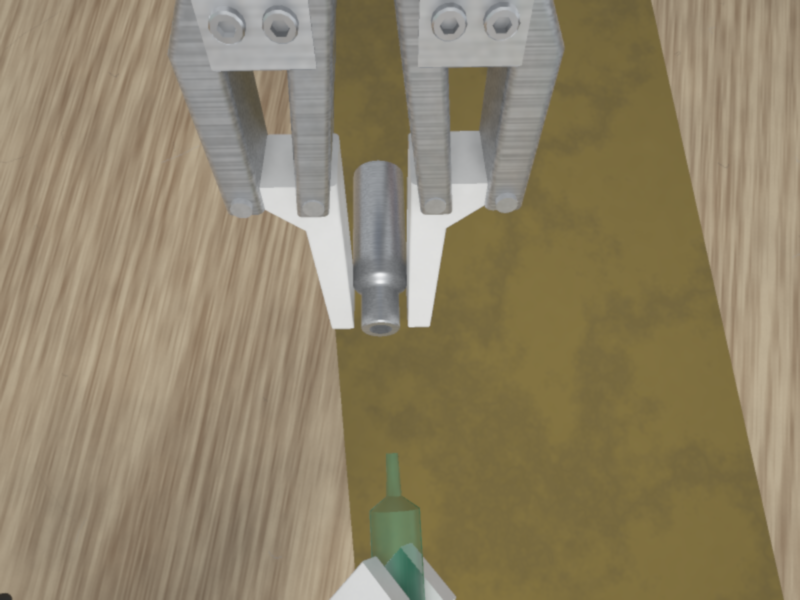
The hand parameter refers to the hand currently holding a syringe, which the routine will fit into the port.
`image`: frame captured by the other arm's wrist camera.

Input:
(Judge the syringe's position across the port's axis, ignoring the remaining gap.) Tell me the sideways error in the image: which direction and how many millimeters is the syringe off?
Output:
Right, 2.4 mm
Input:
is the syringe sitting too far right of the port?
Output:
yes
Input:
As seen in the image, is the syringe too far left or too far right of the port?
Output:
Too far right
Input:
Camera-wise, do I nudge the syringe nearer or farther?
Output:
farther
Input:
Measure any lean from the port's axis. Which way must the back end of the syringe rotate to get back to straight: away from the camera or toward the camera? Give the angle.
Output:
Toward the camera, 12.6°
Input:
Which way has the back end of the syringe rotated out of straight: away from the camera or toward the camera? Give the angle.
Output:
Away from the camera, 12.6°
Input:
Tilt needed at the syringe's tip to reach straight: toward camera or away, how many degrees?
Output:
Away, 12.6°
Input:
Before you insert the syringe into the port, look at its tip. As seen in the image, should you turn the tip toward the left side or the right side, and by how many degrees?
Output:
The right side, 1.7 degrees
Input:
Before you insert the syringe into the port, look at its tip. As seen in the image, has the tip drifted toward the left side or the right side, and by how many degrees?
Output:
The left side, 1.7 degrees
